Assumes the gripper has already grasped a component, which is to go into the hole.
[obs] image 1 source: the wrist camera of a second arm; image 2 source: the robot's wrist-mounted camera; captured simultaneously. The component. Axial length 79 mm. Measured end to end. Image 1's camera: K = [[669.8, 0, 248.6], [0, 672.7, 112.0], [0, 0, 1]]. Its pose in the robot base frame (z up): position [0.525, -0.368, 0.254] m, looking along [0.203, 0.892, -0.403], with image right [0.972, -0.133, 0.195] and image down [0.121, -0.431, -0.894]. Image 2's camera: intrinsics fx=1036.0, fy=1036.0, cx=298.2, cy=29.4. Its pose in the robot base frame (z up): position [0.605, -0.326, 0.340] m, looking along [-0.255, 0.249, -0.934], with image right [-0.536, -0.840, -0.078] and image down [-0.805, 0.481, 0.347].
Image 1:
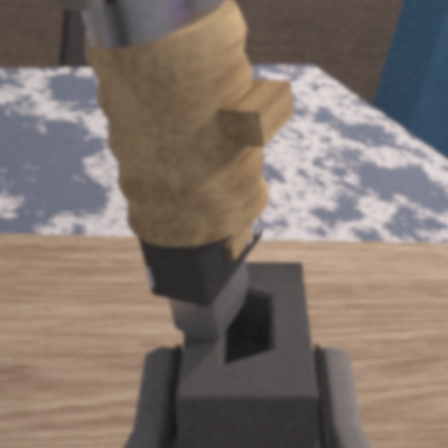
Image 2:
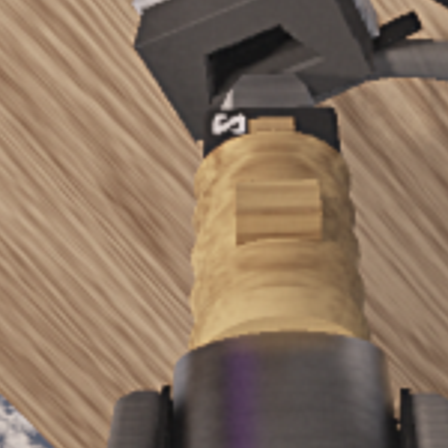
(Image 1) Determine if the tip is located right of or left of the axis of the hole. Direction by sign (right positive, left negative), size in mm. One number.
-5
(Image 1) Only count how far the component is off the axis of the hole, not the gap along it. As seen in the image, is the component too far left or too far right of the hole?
Too far left
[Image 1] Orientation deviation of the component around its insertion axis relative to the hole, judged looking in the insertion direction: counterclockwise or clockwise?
clockwise
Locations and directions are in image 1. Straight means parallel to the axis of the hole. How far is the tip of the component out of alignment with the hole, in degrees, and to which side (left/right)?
7.8 degrees, right
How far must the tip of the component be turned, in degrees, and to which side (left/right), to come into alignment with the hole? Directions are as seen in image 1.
7.8 degrees, left
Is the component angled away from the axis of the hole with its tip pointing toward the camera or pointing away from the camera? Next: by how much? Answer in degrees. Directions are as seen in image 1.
Toward, 0.3°
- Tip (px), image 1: (220, 317)
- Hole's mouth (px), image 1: (247, 320)
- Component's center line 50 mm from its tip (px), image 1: (173, 75)
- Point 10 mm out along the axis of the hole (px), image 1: (247, 277)
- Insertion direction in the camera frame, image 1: [0.00, 0.91, 0.40]
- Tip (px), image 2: (267, 84)
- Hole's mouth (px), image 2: (254, 61)
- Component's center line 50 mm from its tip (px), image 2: (278, 308)
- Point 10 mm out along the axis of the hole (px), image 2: (252, 92)
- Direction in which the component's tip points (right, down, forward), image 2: [-0.06, -0.61, 0.79]
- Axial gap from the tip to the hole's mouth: 1 mm
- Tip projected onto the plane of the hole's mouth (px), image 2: (268, 82)
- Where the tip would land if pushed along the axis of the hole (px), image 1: (220, 320)
